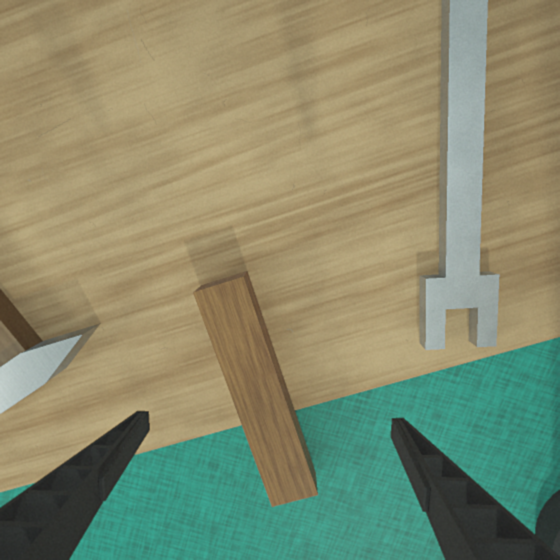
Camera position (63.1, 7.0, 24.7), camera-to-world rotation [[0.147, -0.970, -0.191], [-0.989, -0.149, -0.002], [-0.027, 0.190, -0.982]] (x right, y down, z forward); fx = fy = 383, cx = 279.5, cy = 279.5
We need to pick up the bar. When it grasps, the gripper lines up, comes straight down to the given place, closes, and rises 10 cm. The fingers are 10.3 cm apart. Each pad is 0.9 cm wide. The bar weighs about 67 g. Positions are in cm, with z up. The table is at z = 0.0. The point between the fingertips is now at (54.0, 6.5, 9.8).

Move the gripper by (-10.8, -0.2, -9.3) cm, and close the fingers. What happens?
A finger catches its edge, and pushes it aside.
